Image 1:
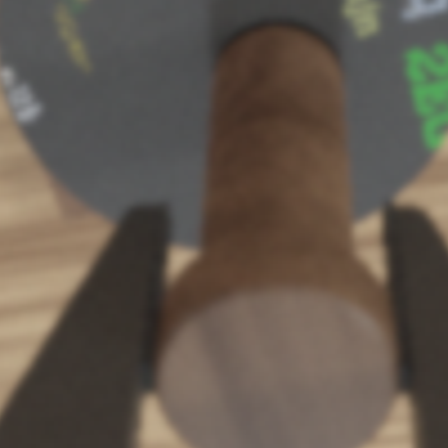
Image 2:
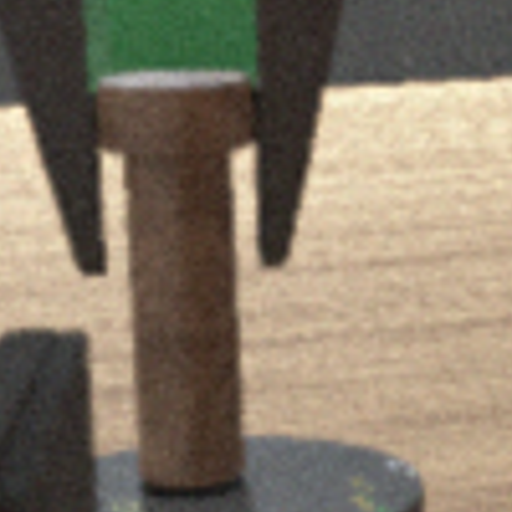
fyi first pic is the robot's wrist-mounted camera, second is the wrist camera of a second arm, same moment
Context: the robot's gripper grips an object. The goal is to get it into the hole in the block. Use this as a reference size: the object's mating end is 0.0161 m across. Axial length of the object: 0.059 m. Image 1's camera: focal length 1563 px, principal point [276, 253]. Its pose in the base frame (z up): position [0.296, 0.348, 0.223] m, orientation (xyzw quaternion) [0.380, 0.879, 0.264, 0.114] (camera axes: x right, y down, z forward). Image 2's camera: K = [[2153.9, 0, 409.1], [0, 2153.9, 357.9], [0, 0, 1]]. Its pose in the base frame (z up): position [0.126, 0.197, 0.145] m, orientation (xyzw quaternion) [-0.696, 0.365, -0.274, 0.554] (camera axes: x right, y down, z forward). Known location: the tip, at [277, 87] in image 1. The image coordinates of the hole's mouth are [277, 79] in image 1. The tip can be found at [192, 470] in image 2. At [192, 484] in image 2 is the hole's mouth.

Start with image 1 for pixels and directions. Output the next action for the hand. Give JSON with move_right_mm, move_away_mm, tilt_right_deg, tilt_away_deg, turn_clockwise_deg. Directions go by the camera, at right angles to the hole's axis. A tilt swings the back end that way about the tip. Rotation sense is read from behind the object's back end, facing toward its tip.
{"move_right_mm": 0.0, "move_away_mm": 0.1, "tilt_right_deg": 0, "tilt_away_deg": 0, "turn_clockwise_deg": 0}
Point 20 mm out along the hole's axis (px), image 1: [278, 160]
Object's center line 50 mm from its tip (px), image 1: [276, 327]
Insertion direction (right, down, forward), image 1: [0.00, -0.55, 0.84]
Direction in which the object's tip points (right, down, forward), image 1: [0.00, -0.55, 0.84]
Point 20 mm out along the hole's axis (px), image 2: [186, 356]
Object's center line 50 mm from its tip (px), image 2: [177, 143]
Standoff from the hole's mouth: 2.1 mm
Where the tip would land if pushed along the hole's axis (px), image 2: [193, 484]
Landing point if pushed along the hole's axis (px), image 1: [277, 79]
